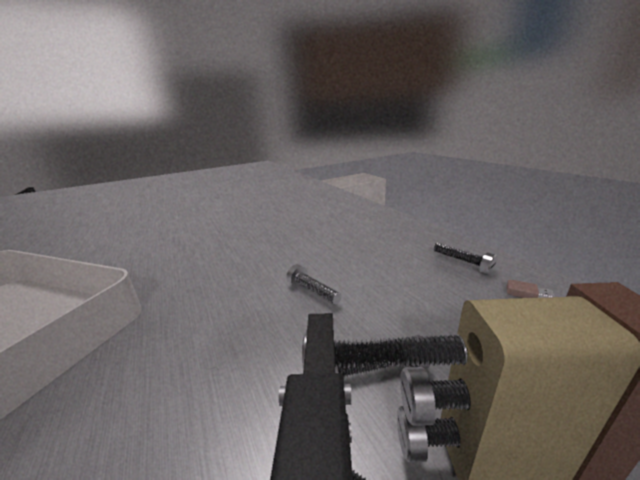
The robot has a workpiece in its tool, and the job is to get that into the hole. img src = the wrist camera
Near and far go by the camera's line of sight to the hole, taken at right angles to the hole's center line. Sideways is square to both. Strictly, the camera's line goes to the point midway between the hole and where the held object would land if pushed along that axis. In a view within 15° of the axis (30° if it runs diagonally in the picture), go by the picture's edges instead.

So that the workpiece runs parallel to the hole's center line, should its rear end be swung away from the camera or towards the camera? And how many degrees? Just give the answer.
Towards, 6°
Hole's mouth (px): (474, 348)
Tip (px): (462, 349)
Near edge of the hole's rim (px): (482, 348)
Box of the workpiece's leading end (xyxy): [457, 334, 467, 364]
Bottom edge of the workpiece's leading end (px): (465, 364)
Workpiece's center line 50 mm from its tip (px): (339, 353)
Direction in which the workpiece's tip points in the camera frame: [0.99, -0.09, -0.12]
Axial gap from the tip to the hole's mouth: 5.0 mm
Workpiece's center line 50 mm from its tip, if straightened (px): (339, 352)
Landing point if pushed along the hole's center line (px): (474, 349)
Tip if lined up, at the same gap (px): (462, 348)
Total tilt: 6°
